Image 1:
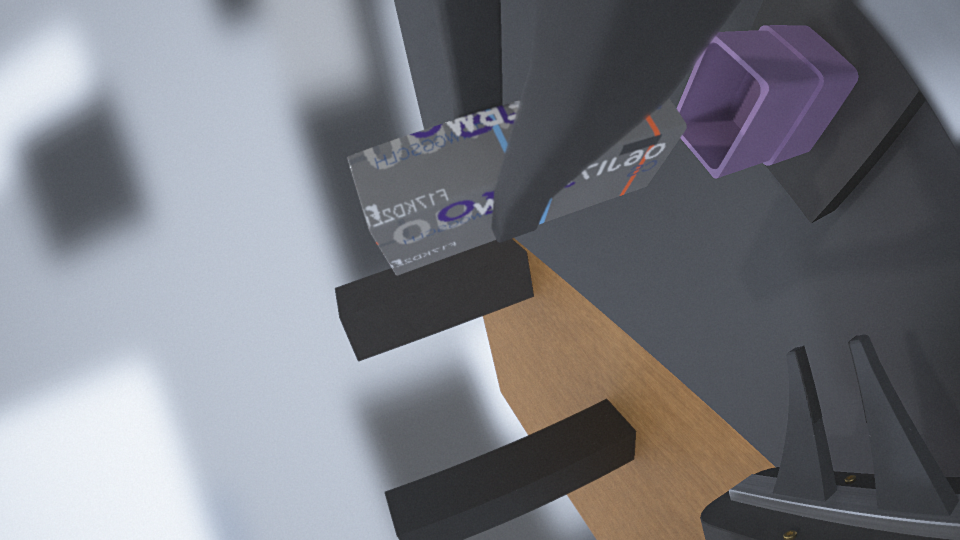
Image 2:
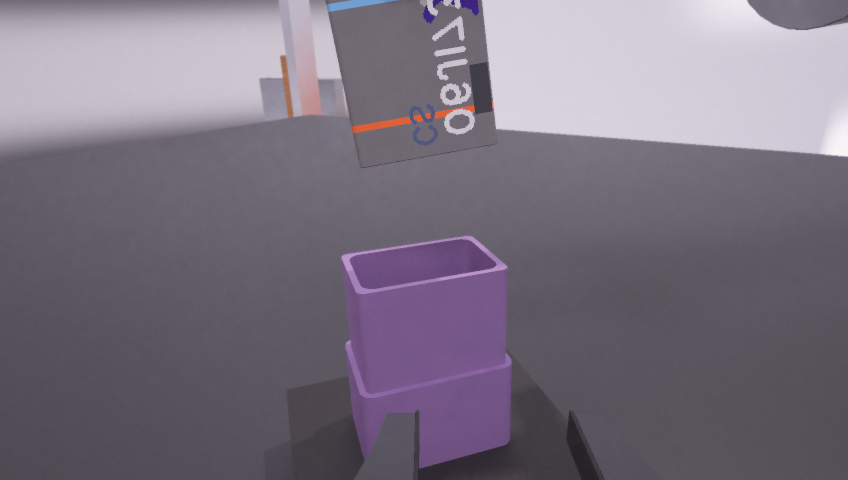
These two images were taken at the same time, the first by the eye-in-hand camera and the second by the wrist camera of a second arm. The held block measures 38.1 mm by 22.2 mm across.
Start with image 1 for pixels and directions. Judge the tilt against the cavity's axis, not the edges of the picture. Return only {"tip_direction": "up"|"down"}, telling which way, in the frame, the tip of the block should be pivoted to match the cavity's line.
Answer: {"tip_direction": "down"}
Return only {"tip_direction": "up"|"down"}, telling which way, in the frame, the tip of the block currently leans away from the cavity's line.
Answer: {"tip_direction": "up"}
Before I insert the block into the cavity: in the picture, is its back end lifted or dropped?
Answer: Dropped
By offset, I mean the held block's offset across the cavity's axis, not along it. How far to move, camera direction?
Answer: 4.3 mm away from the camera.
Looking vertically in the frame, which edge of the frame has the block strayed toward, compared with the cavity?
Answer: The bottom edge
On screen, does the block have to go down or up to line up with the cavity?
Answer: Up
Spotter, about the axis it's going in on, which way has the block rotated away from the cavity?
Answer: Clockwise
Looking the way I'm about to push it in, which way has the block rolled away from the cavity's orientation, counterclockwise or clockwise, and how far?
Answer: Clockwise, 11°.
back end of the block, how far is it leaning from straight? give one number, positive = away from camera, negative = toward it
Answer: +6°
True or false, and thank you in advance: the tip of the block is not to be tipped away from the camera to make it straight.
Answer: False
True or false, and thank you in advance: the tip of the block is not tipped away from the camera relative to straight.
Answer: True
